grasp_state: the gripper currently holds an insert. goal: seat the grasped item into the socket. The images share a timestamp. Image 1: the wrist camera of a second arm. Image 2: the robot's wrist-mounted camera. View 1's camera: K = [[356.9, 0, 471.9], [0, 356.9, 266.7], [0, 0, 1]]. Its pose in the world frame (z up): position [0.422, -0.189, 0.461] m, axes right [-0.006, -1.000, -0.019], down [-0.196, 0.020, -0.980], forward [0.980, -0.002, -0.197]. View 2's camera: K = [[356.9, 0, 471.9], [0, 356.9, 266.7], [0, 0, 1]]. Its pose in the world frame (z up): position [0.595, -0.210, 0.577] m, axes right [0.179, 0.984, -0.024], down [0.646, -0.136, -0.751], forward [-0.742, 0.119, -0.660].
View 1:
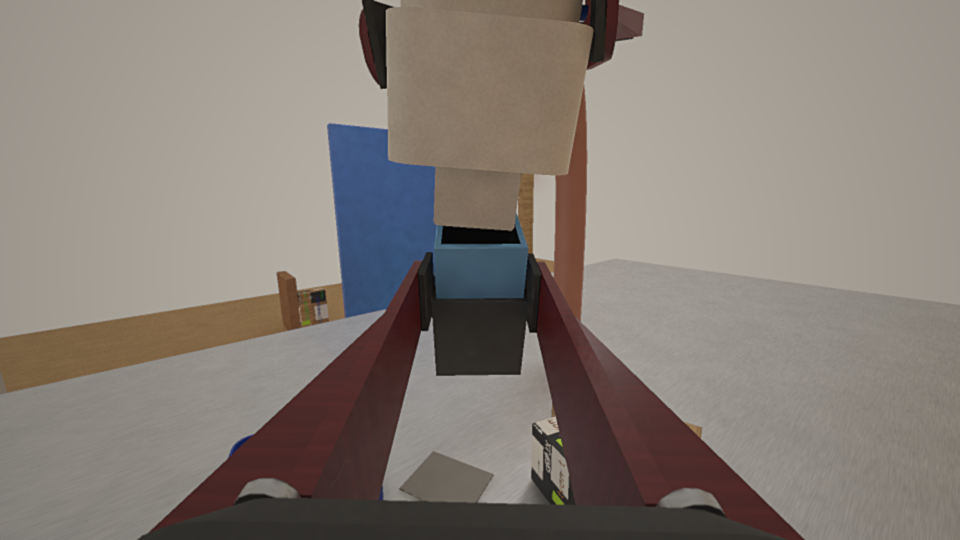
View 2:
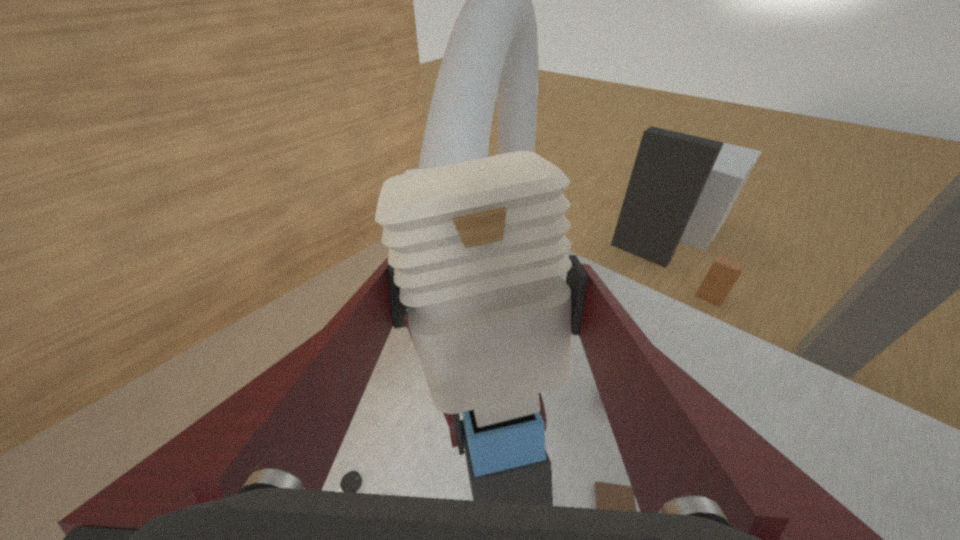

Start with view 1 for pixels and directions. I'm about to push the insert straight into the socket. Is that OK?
Not yet. Swing the insert's rear end 4° to the left and 8° nearer to the camera, pivoting on its leading end. Move the insert 2 mm to the right. Then push it straight in.
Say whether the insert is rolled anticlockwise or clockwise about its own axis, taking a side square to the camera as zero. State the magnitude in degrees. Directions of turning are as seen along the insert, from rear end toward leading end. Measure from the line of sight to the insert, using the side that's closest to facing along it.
anticlockwise, 2°
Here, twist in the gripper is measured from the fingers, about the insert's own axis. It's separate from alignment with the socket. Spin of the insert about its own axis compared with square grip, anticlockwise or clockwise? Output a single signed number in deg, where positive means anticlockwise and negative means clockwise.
13
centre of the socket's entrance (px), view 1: (479, 227)
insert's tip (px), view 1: (473, 217)
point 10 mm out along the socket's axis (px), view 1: (479, 195)
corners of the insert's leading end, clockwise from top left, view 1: (441, 206), (504, 210), (511, 230), (435, 224)
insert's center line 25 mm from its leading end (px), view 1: (480, 128)
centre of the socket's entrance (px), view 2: (498, 404)
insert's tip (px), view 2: (501, 395)
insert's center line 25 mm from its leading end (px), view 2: (493, 345)
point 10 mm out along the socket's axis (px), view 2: (495, 382)
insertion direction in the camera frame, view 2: [0.11, 0.93, 0.36]
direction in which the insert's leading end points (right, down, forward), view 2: [0.15, 0.86, 0.49]
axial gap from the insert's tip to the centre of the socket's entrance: 3 mm
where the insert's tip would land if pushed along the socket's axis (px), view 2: (502, 402)
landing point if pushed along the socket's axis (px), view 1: (473, 227)
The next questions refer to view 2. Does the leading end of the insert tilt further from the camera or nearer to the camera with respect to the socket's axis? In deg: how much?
further, 9°
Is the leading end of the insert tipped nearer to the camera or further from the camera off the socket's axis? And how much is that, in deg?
further, 9°
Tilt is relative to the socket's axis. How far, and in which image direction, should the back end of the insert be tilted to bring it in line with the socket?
3° to the right
